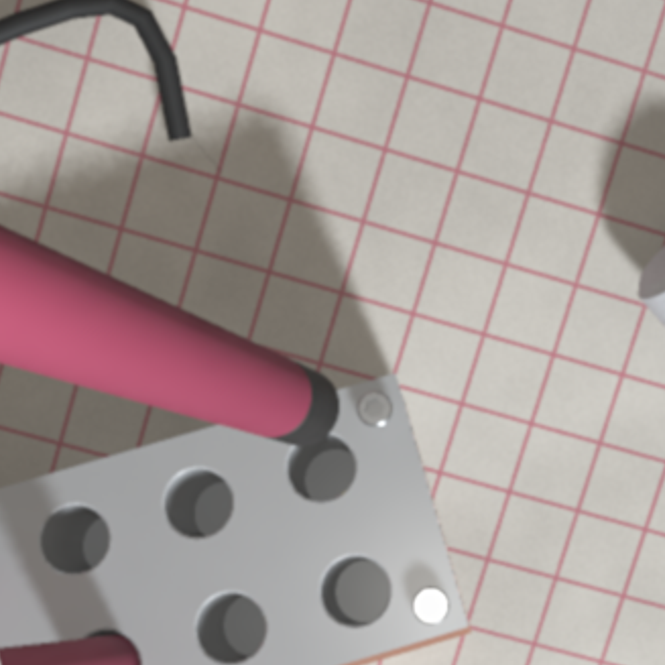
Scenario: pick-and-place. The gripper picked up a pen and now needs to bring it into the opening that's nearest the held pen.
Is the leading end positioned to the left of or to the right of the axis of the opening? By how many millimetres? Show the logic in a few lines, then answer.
Leading end at (304, 408), opening at (320, 466)
Gap along the axis ≈ 84.5 mm
Pushed straight in, it lands at (349, 460)
Its miss has a component of 28.3 px right
Scale that way ≈ 5.42 px/mm
Offset = 28.3 / 5.42 = 5.2 mm
Answer: 5.2 mm right

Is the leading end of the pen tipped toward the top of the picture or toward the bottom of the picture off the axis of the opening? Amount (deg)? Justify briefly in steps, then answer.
Leading end at (304, 408)
50 mm back along its center line: (169, 358)
If it were straight, that would be at (256, 352)
The difference has a component of 4.9 px toward the bottom of the picture
At about 9.63 px/mm, that's 4.9 / 9.63 = 0.5 mm
Its back end leans asin(0.5 / 50) = 1° that way, so its leading end points toward the top of the picture
Answer: 1 degree up

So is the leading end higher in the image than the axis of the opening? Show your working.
Leading end at (304, 408), opening at (320, 466)
Gap along the axis ≈ 84.5 mm
Pushed straight in, it lands at (349, 460)
Its miss has a component of 6.3 px toward the top of the picture
Scale that way ≈ 5.43 px/mm
Offset = 6.3 / 5.43 = 1.2 mm
Answer: Yes

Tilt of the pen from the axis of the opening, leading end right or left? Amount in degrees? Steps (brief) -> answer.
Leading end at (304, 408)
50 mm back along its center line: (169, 358)
If it were straight, that would be at (256, 352)
The difference has a component of 87.6 px left
At about 9.72 px/mm, that's 87.6 / 9.72 = 9.0 mm
Its back end leans asin(9.0 / 50) = 10° that way, so its leading end points right
Answer: 10 degrees right
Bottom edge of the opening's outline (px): (320, 500)
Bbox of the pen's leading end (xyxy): [274, 377, 334, 439]
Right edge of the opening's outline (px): (354, 466)
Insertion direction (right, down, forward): [0.00, 0.19, 0.98]
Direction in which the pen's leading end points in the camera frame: [0.18, 0.18, 0.97]
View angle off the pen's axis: 17 degrees
